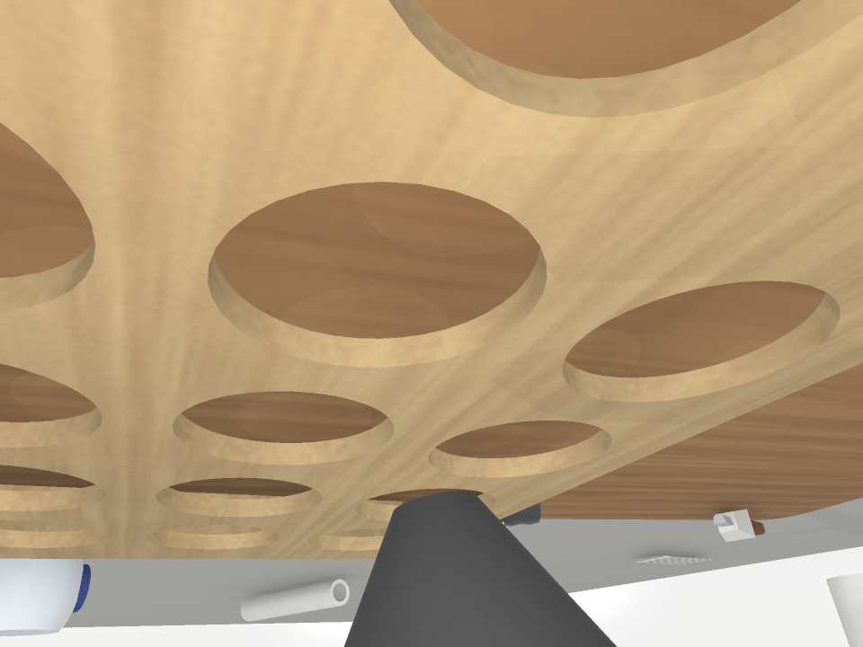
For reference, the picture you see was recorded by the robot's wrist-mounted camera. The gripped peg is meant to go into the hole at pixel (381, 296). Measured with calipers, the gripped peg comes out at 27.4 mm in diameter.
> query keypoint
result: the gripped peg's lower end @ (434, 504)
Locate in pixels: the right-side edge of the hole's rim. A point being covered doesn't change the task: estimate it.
(544, 289)
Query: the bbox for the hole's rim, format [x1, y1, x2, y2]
[207, 182, 546, 366]
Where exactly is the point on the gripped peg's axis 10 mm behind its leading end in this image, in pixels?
(455, 611)
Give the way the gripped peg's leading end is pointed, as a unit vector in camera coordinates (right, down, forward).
[-0.20, -0.85, 0.50]
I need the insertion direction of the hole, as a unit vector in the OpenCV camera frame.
[-0.06, -0.87, 0.49]
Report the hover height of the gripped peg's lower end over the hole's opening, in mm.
16.0 mm
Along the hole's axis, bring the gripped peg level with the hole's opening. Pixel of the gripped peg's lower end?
(425, 362)
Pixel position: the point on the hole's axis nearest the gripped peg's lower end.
(386, 465)
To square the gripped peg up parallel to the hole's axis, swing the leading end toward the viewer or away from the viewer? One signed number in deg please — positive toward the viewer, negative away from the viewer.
1
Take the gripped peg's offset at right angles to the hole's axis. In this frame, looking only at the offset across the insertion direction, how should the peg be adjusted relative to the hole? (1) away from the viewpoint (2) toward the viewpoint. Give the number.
2
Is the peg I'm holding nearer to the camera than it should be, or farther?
It's farther than it should be.
